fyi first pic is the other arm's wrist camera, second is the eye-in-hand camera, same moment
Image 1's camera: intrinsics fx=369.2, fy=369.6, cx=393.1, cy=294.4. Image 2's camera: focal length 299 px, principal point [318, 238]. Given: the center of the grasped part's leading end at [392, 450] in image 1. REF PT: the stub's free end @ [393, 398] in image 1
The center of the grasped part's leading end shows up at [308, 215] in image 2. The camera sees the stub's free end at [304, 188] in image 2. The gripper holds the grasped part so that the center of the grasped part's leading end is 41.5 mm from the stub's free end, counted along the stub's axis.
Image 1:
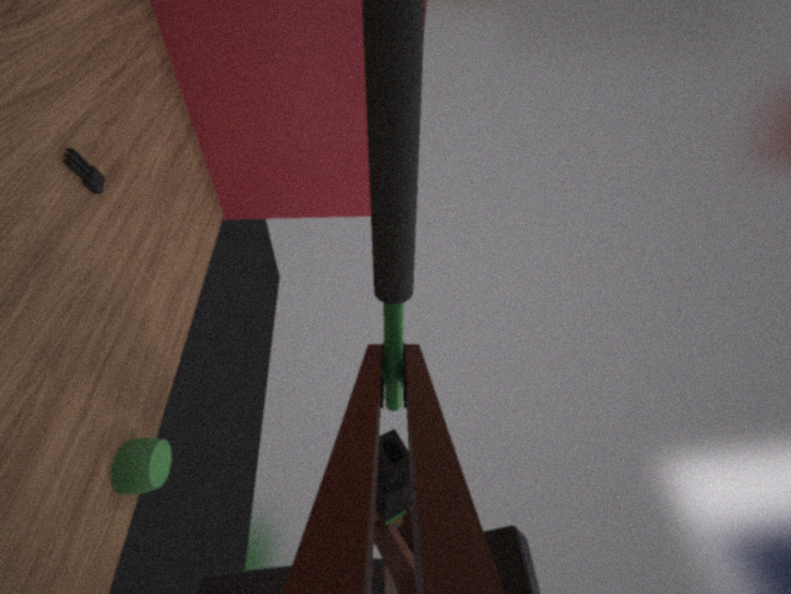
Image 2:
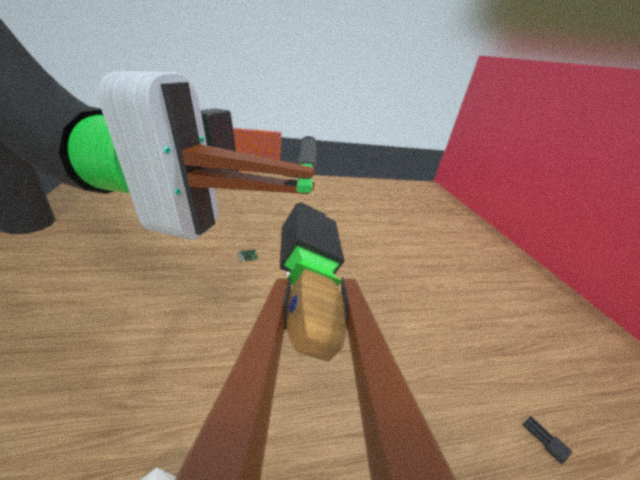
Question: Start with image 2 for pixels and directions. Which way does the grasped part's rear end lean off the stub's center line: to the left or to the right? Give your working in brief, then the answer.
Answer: Leading end at [308, 215]
50 mm back along its center line: [312, 273]
If it were straight, that would be at [305, 267]
The difference has a component of 8.1 px to the right
At about 2.29 px/mm, that's 8.1 / 2.29 = 3.5 mm
Its rear end leans asin(3.5 / 50) = 4° that way, so its leading end points to the left
Answer: right
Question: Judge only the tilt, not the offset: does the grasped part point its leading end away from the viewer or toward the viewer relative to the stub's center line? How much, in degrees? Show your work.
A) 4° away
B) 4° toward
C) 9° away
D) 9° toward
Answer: Leading end at [308, 215]
50 mm back along its center line: [312, 273]
If it were straight, that would be at [305, 267]
The difference has a component of 6.1 px away from the viewer
At about 1.84 px/mm, that's 6.1 / 1.84 = 3.3 mm
Its rear end leans asin(3.3 / 50) = 4° that way, so its leading end points toward the viewer
Answer: B
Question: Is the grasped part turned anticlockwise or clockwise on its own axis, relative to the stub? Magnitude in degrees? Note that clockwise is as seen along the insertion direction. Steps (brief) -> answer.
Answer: Across its leading end, its midline runs from [294, 209] to [321, 221]
Matched to the stub, that would run from [293, 216] to [323, 215]
So it's rolled about 30° clockwise
Answer: clockwise, 30°
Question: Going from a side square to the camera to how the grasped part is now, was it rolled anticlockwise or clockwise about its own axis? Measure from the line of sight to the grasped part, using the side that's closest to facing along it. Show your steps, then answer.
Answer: Across its leading end, its midline runs from [294, 209] to [321, 221]
Square to the camera, that would run from [293, 217] to [323, 214]
So it's rolled about 33° clockwise
Answer: clockwise
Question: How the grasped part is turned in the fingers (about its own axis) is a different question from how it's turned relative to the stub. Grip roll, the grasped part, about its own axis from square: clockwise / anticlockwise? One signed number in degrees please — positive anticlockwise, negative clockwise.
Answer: -30
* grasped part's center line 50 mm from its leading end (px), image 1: [385, 495]
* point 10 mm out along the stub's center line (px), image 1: [393, 414]
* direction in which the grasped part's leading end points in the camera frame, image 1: [0.07, -0.75, -0.66]
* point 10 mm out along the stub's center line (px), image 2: [303, 194]
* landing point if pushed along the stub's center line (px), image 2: [309, 189]
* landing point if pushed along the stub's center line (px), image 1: [392, 390]
